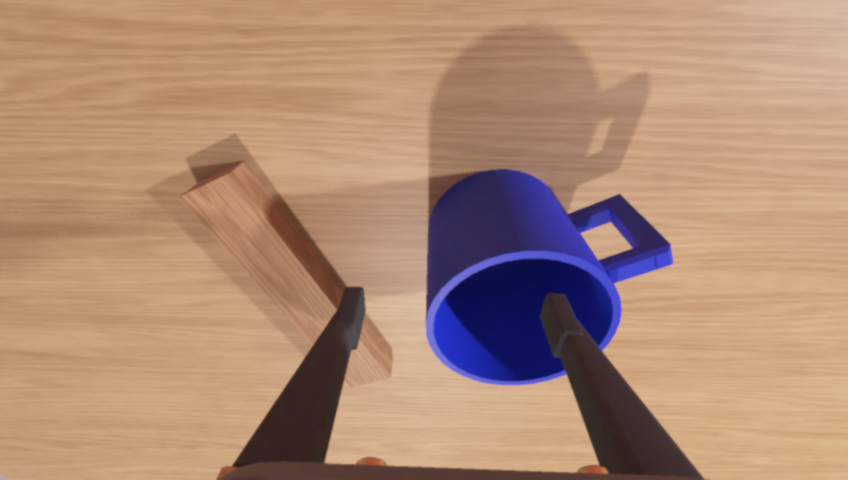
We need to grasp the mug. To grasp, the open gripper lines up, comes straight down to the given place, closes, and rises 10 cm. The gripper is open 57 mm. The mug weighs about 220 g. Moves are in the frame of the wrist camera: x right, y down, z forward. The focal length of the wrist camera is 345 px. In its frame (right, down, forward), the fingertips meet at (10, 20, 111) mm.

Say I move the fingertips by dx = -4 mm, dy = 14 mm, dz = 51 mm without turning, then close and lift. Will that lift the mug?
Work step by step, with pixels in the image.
Open fingertips: (374, 309) and (495, 314)
Their height above the table: 74 mm
Way in: clear.
The fingers overlap it by 7 mm from their tips.
Width at the pads: 3 mm
Once gripped, the pads press on it head-on.
Weight: about 220 g
Center of mass: (512, 260), 46 mm horizontally from the middle of where it's gripped
The pads can hold that.
Answer: Yes
